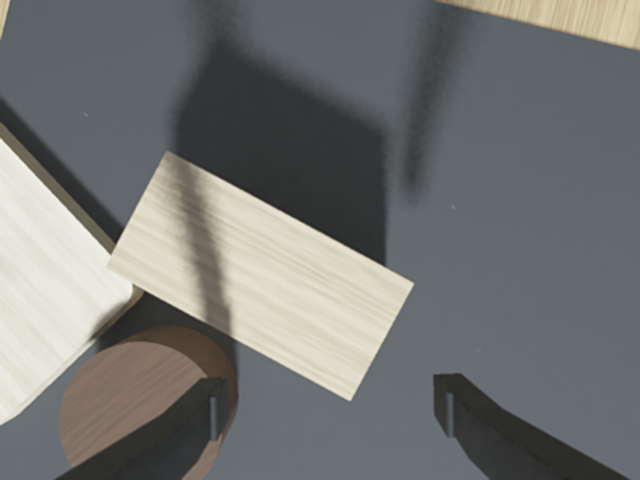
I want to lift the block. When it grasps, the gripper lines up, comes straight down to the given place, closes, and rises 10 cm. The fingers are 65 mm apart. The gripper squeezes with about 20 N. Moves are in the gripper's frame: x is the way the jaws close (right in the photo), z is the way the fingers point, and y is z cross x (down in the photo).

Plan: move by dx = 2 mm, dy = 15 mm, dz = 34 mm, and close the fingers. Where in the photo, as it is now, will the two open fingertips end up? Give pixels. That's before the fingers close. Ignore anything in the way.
(254, 401) and (416, 399)

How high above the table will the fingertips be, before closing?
39 mm

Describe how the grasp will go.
The fingers miss it, and close on air.

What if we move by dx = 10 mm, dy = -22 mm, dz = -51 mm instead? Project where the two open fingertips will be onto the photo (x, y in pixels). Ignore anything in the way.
(217, 385) and (550, 379)

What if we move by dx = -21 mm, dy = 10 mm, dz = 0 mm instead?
(165, 430) and (368, 427)

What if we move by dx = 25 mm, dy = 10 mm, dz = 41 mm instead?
(311, 381) and (468, 378)

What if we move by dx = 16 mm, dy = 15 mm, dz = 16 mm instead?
(284, 420) and (466, 418)
